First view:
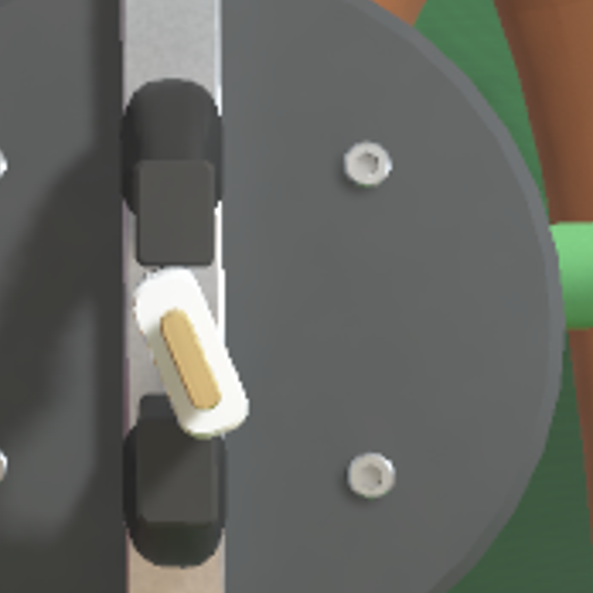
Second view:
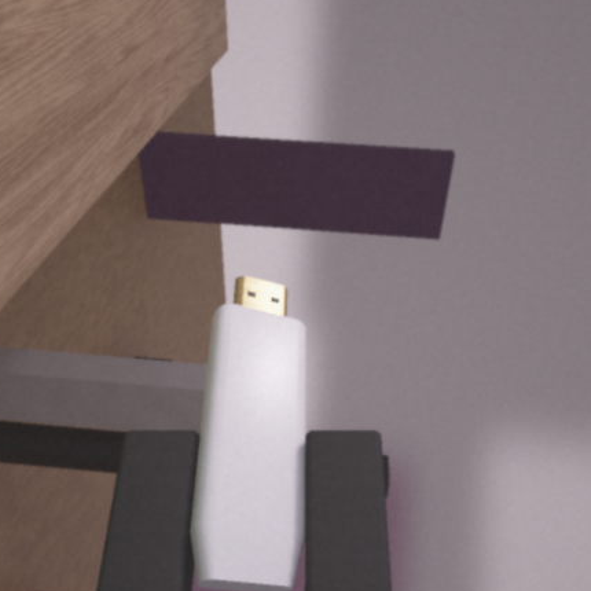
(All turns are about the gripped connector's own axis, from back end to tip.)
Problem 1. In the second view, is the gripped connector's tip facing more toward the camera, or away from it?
away

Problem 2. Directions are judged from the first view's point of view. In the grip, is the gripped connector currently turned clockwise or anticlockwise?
anticlockwise
